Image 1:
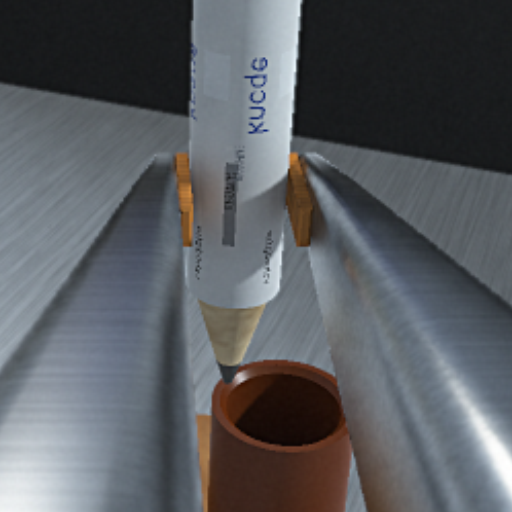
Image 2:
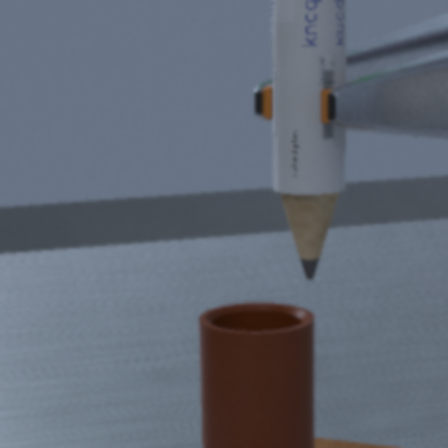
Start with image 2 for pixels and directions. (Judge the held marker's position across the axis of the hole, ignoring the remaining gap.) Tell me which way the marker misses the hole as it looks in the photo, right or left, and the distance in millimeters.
Right, 11.8 millimeters
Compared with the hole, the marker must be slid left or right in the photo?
Left
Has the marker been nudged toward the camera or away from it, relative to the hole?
Toward it
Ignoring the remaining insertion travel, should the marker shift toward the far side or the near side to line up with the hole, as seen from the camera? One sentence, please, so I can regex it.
It should shift toward the far side.
